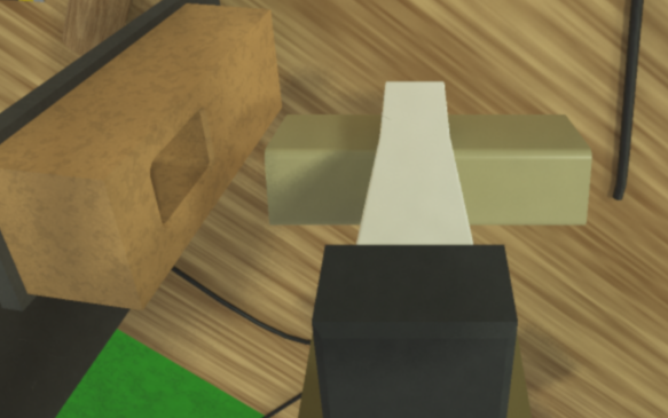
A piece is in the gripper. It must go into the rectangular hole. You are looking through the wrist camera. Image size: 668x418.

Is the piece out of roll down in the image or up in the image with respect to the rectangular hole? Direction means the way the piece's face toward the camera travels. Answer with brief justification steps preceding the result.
Across its tip, its midline runs from [277, 129] to [281, 201]
Matched to the rectangular hole, that would run from [275, 134] to [283, 197]
So it's rolled about 13° up in the image
So: up

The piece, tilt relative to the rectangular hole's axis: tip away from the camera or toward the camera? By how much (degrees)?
toward, 7°

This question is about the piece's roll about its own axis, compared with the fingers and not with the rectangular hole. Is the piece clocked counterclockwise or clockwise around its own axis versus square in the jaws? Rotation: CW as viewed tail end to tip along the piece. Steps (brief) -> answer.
Across its tip, its midline runs from [277, 129] to [281, 201]
Square in the fingers, that would run from [275, 134] to [283, 197]
So it's rolled about 13° clockwise
So: clockwise

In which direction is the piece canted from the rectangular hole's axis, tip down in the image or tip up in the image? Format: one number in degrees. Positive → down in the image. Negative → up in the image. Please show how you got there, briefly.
Tip at [279, 166]
50 mm back along its center line: [519, 166]
If it were straight, that would be at [521, 192]
The difference has a component of 26.2 px up in the image
At about 4.95 px/mm, that's 26.2 / 4.95 = 5.3 mm
Its tail end leans asin(5.3 / 50) = 6° that way, so its tip points down in the image
So: 6

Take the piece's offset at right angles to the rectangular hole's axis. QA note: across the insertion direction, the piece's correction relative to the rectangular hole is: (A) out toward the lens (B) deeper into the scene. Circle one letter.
B

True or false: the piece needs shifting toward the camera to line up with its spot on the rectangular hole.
False
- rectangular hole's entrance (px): [185, 165]
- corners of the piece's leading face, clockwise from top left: [288, 112], [292, 179], [269, 228], [263, 151]
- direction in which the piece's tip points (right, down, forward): [-1.00, 0.00, 0.00]

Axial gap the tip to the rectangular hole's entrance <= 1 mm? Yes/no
no
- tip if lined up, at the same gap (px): [293, 177]
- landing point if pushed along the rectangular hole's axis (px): [164, 154]
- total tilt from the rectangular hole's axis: 9°
